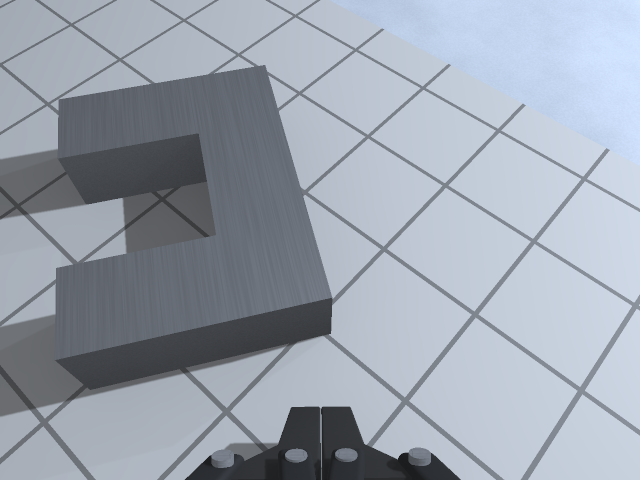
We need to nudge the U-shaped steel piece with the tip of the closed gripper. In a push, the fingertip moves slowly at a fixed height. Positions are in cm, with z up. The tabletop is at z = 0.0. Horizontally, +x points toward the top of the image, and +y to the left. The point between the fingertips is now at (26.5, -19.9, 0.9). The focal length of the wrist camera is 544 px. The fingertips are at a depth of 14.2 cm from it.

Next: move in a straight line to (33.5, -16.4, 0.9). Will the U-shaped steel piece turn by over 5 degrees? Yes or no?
No

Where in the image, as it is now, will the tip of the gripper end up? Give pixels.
(212, 220)
